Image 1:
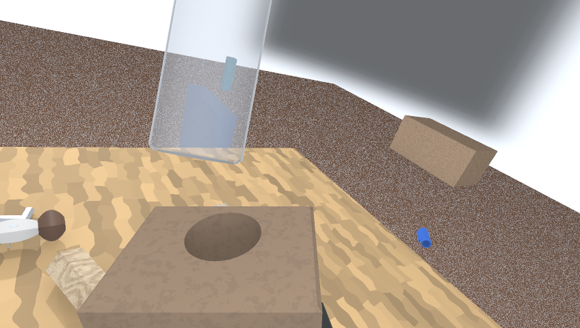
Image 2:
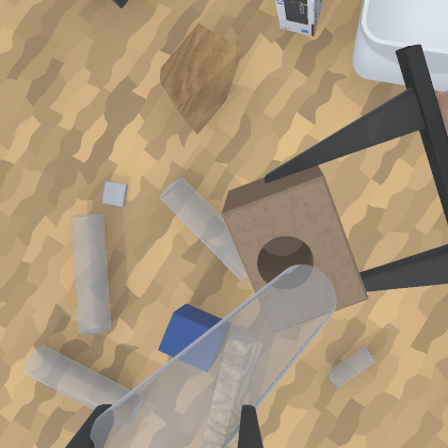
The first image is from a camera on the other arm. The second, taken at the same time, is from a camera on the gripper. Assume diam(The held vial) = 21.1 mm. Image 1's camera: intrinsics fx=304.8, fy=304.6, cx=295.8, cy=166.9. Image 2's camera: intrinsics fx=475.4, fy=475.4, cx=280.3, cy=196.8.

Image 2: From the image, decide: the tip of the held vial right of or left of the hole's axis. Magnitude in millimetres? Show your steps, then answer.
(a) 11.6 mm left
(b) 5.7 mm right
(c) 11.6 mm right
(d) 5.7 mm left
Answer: Tip at (306, 294), hole at (285, 263)
Gap along the axis ≈ 27.1 mm
Pushed straight in, it lands at (300, 263)
Its miss has a component of 14.8 px right
Scale that way ≈ 2.61 px/mm
Offset = 14.8 / 2.61 = 5.7 mm
Final answer: b
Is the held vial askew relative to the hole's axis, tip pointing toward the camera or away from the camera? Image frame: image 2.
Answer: Away
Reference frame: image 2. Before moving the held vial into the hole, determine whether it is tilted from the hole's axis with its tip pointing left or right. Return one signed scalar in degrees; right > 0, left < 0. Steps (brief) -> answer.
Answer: Tip at (306, 294)
50 mm back along its center line: (226, 373)
If it were straight, that would be at (326, 390)
The difference has a component of 97.4 px left
At about 4.33 px/mm, that's 97.4 / 4.33 = 22.5 mm
Its rear end leans asin(22.5 / 50) = 27° that way, so its tip points right
Final answer: 27
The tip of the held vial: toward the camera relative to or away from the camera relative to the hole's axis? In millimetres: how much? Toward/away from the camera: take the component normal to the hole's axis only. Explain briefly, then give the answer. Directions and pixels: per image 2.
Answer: Image 2: tip at (306, 294), hole at (285, 263)
Image 1: tip at (196, 156), hole at (223, 234)
Let g be the gap along the axis, d the offset away from image 2's camera, and s the offset to the right in image 2
s ≈ 5.7 mm
In image 2 it looks 10.9 mm out along the axis: 0.37 g + 0.93 d - 0.04 s = 10.9
In image 1 it looks 18.8 mm out along the axis: 0.79 g + 0.29 d - 0.54 s = 18.8
Solving: g = 27.3 mm, d = 1.1 mm
Final answer: Away, 1.1 mm
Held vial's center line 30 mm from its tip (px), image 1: (219, 30)
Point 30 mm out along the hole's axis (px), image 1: (210, 137)
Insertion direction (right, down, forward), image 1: [0.00, 0.90, 0.44]
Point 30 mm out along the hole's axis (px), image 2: (289, 297)
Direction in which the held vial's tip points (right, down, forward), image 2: [0.43, -0.19, 0.88]
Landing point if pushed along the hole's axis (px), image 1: (211, 246)
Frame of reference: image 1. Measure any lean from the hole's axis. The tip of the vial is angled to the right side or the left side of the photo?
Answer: It is angled to the left side.
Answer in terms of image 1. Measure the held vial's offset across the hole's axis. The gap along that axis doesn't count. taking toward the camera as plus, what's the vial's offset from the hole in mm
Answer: +4.3 mm
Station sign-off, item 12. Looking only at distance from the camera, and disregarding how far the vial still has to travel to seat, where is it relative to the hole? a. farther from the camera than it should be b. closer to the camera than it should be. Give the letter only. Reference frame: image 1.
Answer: b
